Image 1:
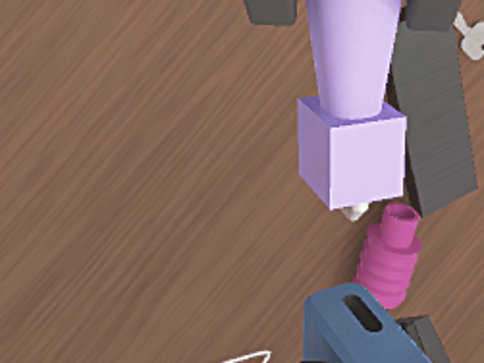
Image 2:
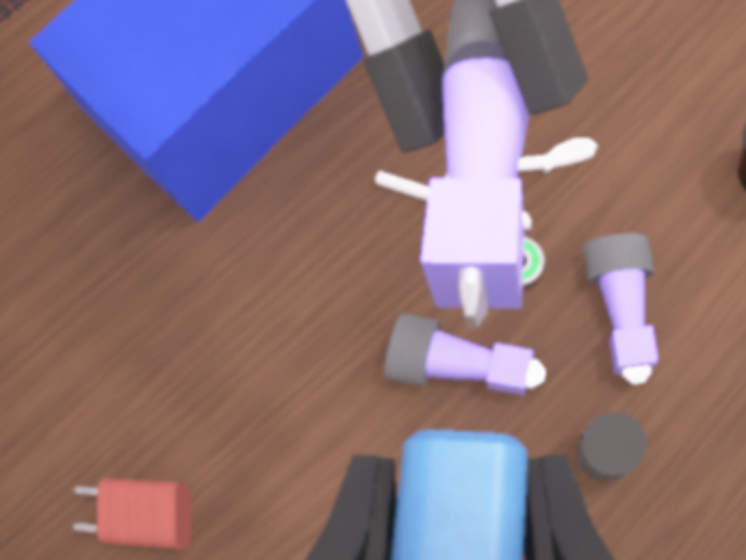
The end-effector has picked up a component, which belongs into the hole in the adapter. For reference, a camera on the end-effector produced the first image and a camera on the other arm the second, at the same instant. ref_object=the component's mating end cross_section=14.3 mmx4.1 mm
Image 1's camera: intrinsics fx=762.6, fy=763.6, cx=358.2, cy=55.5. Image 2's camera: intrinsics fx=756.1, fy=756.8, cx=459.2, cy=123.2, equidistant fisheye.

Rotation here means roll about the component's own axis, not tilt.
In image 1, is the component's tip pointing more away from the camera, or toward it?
away
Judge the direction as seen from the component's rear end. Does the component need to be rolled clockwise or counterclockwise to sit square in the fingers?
clockwise
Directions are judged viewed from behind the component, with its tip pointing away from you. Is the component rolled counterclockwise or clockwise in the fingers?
counterclockwise
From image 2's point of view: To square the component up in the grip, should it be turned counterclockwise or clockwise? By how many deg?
counterclockwise, 24.5 degrees
